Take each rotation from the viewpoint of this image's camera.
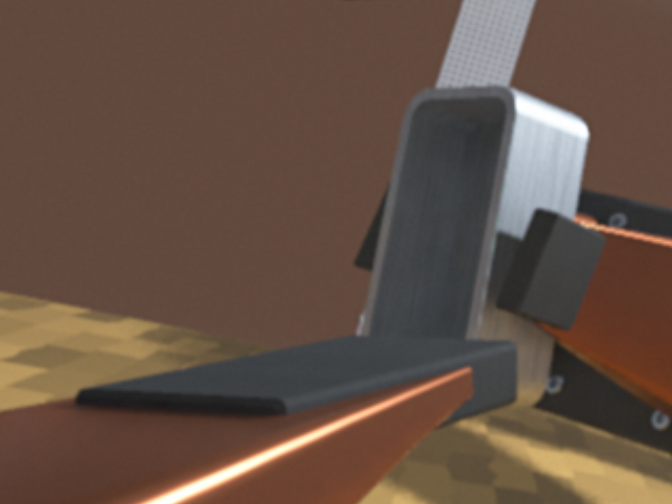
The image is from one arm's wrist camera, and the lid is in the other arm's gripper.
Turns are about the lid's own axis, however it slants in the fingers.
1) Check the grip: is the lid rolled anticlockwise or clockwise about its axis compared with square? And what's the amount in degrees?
anticlockwise, 10 degrees
